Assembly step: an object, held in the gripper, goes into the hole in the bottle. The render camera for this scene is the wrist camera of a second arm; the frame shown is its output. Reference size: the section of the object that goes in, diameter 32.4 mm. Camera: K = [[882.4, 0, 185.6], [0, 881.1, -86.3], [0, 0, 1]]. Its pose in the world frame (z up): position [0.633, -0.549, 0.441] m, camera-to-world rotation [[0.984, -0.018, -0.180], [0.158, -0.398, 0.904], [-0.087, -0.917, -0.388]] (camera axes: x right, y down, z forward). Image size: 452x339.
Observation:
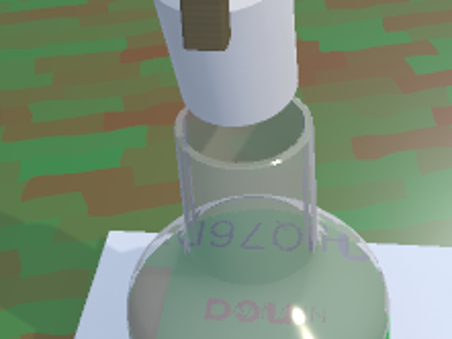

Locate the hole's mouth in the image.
[243, 122]
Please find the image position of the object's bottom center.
[239, 82]
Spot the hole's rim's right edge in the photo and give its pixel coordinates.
[304, 118]
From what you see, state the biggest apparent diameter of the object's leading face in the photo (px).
117 px
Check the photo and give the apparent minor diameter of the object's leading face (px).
82 px
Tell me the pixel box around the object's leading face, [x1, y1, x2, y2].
[181, 42, 297, 126]
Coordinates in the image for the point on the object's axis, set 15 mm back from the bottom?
[231, 39]
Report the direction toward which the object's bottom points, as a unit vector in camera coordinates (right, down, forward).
[0.16, 0.83, 0.54]
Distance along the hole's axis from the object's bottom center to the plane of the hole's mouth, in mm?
14.0 mm
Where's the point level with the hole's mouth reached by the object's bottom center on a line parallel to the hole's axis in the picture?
[242, 126]
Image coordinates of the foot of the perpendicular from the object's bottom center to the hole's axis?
[239, 78]
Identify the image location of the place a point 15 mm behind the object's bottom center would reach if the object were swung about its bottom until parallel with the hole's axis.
[235, 32]
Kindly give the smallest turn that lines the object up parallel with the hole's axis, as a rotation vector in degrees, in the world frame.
[-10, 3, 0]
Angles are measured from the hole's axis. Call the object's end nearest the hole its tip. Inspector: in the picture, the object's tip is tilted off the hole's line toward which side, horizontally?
Right
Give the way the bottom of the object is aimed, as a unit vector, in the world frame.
[0.04, 0.18, -0.98]
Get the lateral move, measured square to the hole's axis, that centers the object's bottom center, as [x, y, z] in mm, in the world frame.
[0.0, 1.6, 0.0]
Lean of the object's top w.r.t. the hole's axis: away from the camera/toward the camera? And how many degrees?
toward, 10 degrees
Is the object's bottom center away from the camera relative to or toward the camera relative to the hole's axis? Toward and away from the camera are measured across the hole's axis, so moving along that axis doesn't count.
toward
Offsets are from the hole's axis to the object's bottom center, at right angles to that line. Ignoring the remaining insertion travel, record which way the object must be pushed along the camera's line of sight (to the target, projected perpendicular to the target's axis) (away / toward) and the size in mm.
Away, 1.6 mm
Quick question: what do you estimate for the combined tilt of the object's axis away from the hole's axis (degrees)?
11 degrees
